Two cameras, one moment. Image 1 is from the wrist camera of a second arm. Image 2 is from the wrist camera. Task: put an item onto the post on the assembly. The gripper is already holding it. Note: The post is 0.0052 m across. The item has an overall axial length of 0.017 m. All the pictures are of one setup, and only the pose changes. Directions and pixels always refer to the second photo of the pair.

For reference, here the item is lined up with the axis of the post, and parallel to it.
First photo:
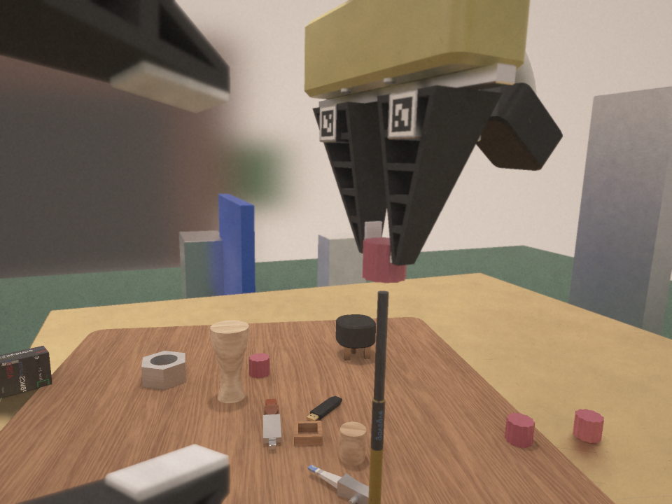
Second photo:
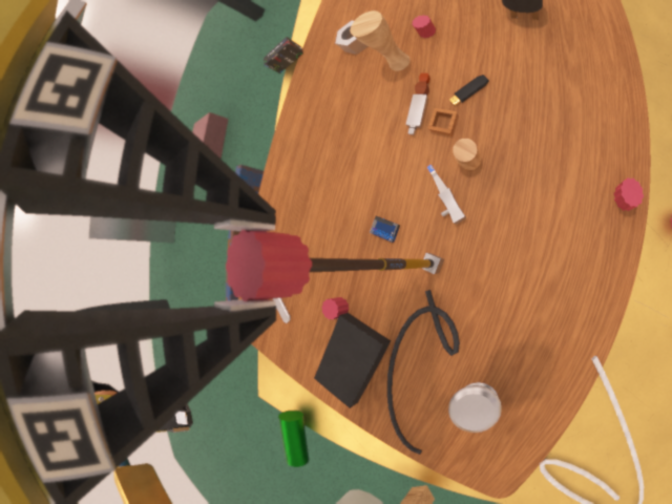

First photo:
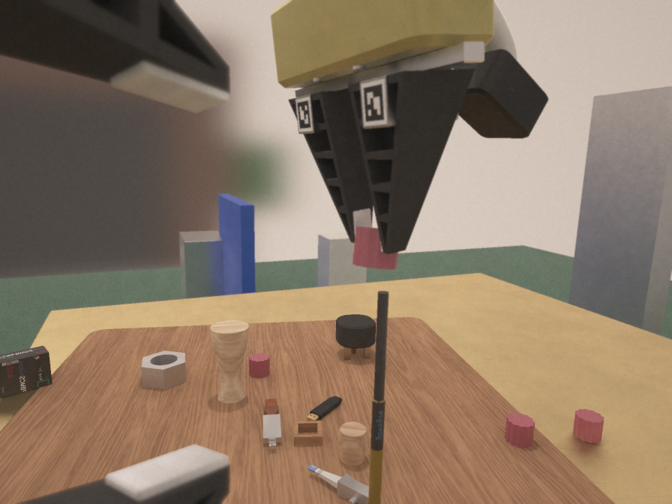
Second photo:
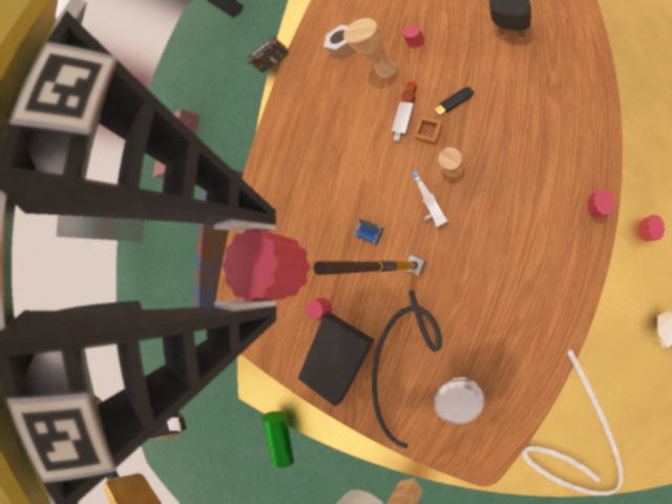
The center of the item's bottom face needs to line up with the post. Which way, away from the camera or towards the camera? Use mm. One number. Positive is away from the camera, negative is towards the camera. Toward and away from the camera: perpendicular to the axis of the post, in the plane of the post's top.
-5.5
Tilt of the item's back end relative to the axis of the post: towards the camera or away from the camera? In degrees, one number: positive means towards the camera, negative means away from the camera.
+7.3
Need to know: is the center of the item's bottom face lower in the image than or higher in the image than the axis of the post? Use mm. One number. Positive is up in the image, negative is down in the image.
+0.3

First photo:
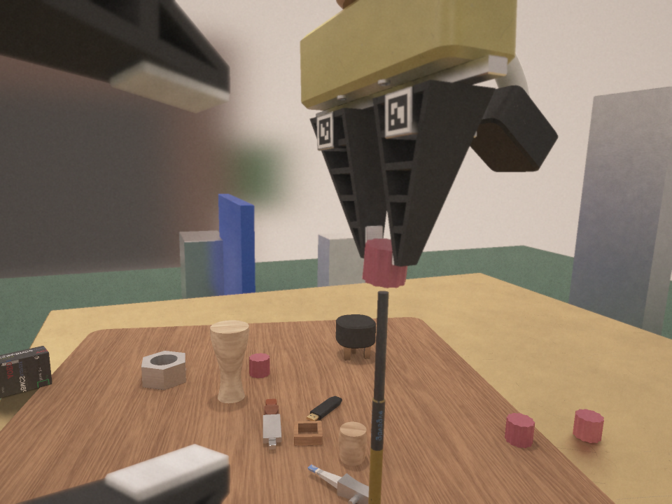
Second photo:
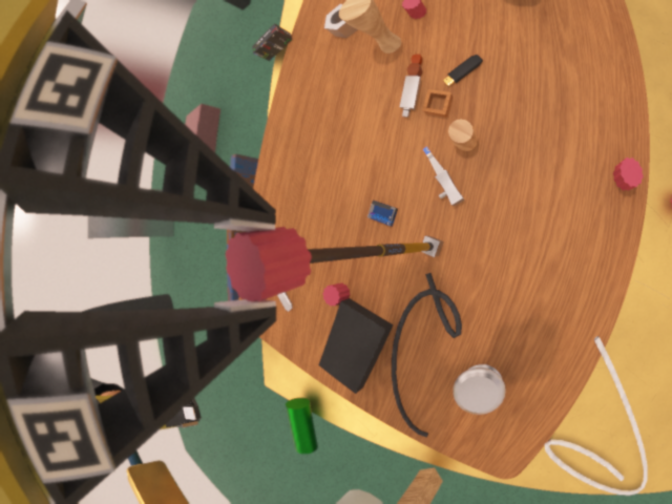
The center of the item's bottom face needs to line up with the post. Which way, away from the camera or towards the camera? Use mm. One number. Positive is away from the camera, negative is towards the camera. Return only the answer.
0.0
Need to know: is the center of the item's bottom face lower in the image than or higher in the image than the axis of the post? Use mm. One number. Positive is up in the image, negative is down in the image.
0.0

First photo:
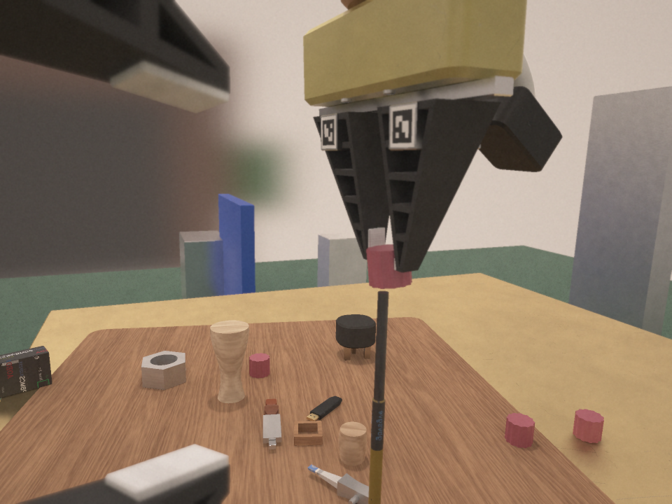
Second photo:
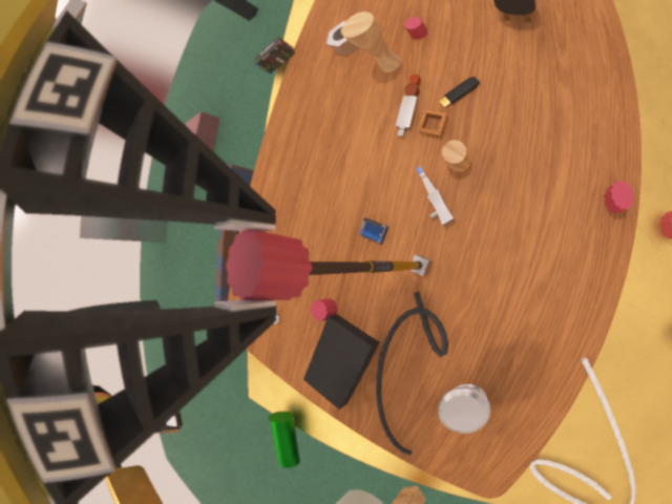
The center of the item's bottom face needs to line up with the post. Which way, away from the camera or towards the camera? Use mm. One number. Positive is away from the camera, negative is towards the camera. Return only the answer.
+4.0
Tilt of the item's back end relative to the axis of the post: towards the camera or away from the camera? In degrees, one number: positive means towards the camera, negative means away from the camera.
-4.1
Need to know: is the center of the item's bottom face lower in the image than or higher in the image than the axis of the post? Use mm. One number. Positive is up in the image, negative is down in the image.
0.0
